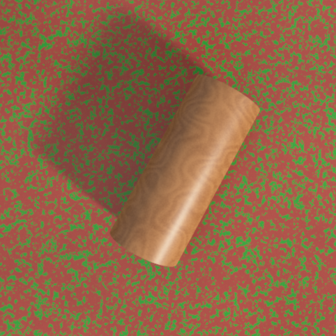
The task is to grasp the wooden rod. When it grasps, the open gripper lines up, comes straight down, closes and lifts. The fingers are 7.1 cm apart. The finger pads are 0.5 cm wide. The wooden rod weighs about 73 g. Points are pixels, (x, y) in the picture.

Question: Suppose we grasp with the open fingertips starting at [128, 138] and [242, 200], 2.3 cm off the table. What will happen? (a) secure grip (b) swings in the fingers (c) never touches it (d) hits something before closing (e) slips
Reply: a
